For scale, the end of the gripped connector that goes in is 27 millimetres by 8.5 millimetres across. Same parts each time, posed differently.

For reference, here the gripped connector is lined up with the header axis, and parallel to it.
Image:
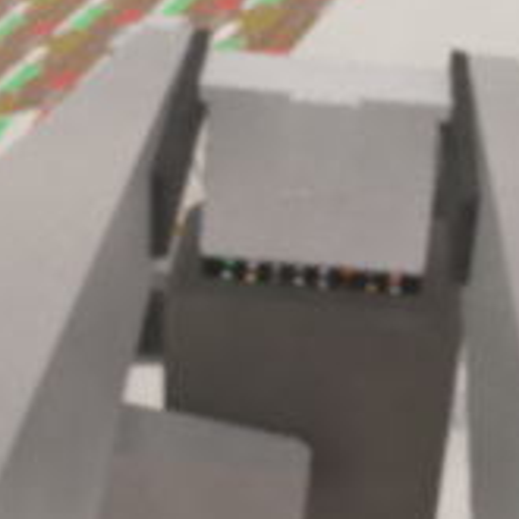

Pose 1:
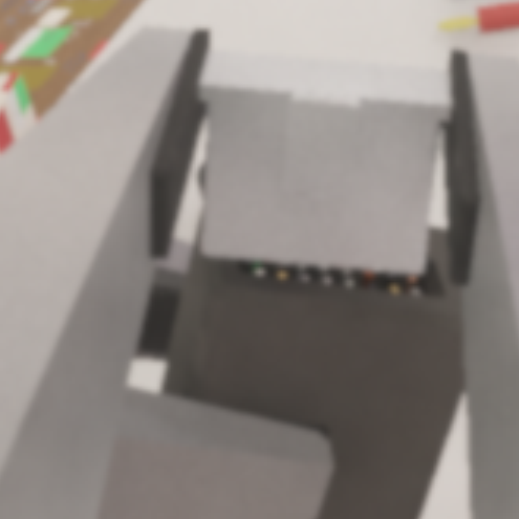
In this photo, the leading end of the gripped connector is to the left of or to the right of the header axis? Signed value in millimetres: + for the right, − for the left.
-3.9

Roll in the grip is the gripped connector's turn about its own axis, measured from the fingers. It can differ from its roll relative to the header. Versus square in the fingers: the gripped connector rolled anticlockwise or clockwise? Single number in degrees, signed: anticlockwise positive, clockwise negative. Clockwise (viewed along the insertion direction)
0

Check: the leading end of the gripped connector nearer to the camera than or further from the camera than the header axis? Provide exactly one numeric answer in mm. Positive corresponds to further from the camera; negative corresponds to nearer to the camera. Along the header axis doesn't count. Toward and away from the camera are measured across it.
-6.4

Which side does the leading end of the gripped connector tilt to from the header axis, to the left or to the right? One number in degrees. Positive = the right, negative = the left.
9

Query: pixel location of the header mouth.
(340,265)

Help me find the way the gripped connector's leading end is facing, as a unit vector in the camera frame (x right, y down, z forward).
[-0.07, 0.89, 0.46]

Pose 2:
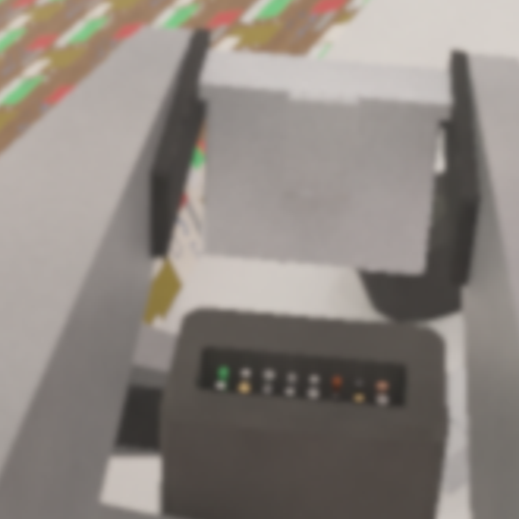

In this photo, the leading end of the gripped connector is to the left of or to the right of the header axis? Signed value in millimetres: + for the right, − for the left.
0.0

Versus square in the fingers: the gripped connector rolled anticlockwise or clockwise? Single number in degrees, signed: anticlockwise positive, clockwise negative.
0

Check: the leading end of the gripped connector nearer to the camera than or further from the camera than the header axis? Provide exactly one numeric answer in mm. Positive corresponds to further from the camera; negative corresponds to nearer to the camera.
-0.1

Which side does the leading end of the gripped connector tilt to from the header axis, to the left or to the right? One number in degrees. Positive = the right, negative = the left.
0

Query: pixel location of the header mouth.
(302,376)

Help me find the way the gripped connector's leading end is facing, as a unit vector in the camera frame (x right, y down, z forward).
[-0.07, 0.89, 0.45]

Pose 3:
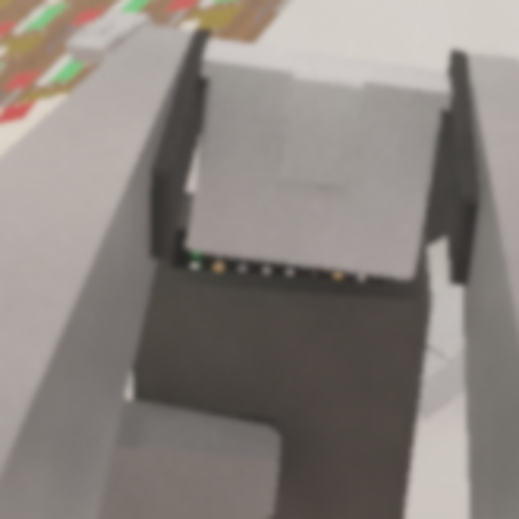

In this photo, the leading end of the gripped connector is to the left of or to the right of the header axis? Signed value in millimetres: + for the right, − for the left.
2.6

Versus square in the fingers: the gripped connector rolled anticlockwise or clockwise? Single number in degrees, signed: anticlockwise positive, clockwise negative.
2

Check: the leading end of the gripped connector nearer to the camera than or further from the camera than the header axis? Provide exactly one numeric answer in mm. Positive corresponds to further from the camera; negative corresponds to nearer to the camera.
-5.5

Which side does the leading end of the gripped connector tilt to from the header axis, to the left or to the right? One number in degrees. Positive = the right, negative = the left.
-4

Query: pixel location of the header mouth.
(279,254)

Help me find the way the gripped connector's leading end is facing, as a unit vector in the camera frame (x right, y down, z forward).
[-0.14, 0.95, 0.28]

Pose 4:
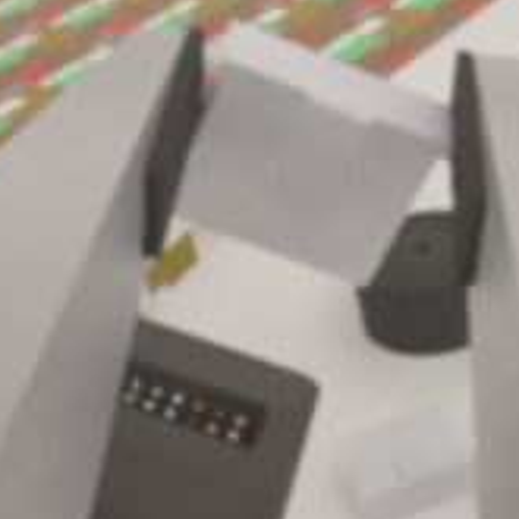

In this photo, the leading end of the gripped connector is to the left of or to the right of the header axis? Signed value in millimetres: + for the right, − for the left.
8.2

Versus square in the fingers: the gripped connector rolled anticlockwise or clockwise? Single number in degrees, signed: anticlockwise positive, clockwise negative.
-1

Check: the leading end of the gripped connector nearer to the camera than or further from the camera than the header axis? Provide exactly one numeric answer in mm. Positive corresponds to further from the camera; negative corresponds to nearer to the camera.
1.4

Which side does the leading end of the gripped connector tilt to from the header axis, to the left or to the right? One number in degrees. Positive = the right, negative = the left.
-10

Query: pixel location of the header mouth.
(165,393)

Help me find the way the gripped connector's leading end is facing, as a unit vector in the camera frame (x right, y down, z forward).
[-0.38, 0.78, 0.50]

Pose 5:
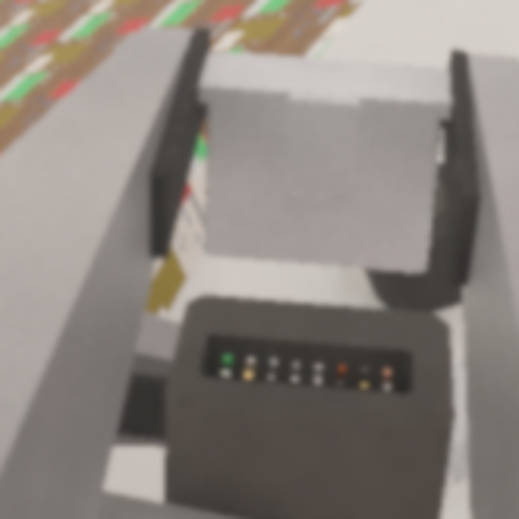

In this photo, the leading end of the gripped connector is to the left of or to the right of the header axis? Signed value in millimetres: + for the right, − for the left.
0.0

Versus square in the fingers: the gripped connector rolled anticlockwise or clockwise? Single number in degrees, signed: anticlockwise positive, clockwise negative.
0

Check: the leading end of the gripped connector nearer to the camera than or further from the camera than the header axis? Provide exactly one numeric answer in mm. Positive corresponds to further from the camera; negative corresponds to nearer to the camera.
0.1

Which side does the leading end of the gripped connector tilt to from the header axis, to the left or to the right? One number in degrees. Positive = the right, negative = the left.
1

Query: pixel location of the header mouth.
(307,363)

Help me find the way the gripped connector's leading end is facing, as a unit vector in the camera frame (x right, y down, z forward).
[-0.05, 0.89, 0.46]

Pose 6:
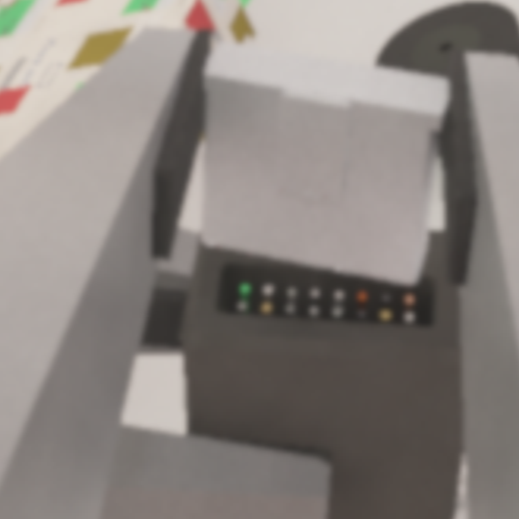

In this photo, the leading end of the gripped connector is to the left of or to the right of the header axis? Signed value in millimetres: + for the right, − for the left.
-1.9

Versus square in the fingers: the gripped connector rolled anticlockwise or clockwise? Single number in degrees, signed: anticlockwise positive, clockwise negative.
-11

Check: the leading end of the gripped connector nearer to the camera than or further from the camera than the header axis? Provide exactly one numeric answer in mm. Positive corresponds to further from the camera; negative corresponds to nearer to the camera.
1.3

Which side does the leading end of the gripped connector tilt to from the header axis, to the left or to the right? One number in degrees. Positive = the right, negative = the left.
-2

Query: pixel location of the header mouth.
(326,294)

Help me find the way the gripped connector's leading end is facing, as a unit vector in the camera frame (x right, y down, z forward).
[-0.07, 0.89, 0.46]

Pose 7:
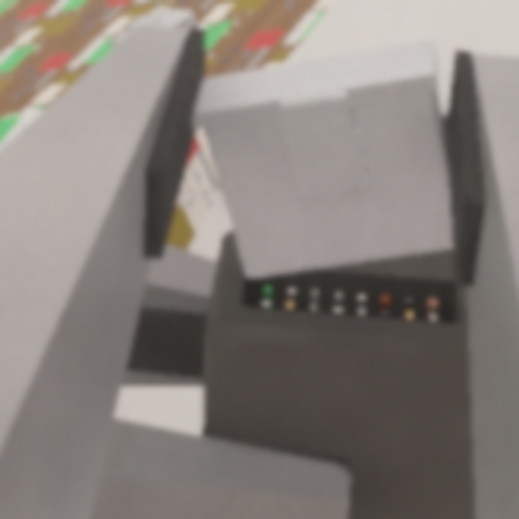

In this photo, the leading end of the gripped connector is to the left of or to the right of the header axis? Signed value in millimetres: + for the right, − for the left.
0.0

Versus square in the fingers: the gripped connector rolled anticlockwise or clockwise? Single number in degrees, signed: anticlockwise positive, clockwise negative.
0

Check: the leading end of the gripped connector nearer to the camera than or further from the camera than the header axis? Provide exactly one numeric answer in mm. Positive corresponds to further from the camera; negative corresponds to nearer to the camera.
0.1

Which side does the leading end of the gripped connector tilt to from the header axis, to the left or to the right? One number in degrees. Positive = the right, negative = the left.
16

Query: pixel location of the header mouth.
(350,293)

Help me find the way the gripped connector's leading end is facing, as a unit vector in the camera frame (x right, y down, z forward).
[0.22, 0.87, 0.44]
